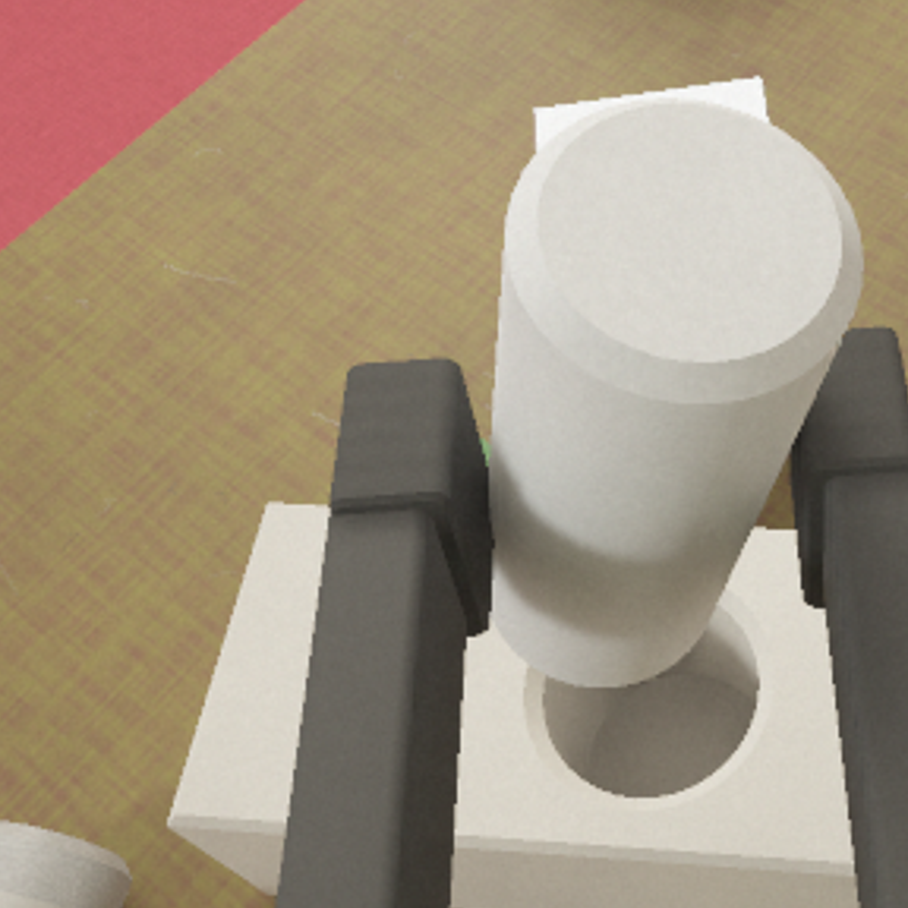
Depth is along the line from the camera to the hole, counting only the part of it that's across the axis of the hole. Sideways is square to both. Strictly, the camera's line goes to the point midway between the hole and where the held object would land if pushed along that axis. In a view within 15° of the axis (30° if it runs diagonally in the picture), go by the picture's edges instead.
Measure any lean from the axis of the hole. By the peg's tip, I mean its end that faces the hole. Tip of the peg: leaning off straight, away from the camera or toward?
Away

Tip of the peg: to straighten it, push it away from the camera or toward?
Toward

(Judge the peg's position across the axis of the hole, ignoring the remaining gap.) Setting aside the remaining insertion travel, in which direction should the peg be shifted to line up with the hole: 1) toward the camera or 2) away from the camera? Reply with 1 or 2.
2

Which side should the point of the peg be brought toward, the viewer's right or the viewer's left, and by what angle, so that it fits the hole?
The viewer's right, 12°

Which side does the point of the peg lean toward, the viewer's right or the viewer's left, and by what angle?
The viewer's left, 12°
